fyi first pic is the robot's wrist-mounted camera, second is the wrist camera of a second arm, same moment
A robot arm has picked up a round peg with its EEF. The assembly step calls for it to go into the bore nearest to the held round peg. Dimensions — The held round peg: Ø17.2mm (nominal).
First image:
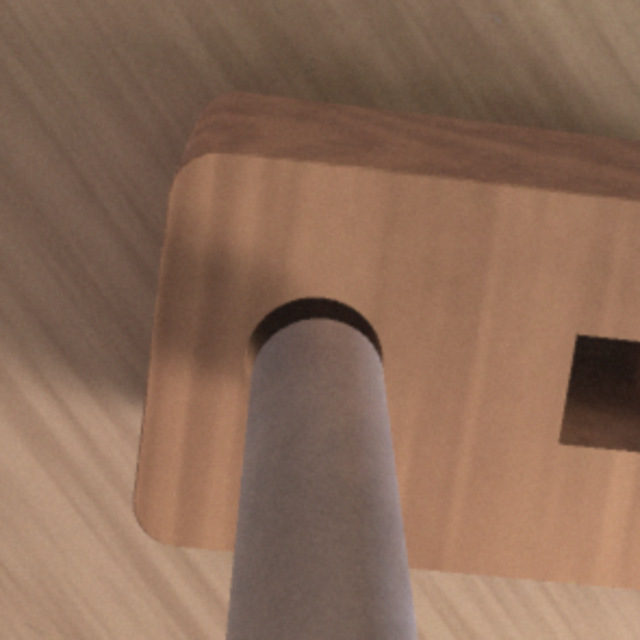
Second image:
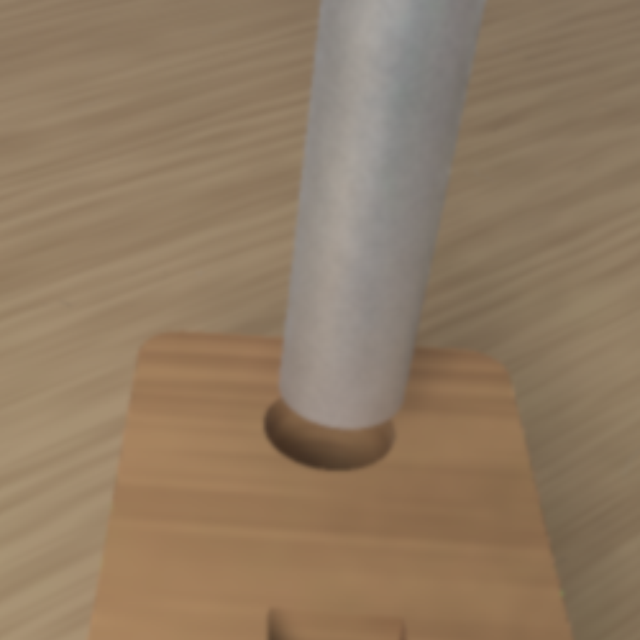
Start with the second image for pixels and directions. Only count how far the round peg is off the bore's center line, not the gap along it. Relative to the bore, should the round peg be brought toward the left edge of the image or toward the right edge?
It should be brought toward the left edge.
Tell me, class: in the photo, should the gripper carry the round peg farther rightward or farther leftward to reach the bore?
It should carry it farther leftward.
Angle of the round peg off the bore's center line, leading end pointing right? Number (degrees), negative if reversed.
0
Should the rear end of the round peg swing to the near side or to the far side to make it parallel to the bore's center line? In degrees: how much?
1° to the far side
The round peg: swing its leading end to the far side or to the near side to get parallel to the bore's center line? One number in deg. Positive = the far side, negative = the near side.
-1
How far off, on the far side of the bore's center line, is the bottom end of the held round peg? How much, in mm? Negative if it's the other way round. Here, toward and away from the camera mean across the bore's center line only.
0
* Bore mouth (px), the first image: (313, 362)
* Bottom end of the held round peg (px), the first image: (317, 381)
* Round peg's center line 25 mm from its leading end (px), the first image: (319, 478)
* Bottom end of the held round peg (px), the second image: (341, 388)
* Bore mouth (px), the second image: (329, 427)
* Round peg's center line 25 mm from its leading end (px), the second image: (366, 229)
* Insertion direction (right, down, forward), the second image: [-0.03, 0.75, 0.66]
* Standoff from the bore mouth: 7 mm
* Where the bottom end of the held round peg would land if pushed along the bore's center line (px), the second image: (335, 430)
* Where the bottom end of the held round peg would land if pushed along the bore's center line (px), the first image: (318, 357)
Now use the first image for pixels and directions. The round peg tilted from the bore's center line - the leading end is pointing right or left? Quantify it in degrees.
1° left
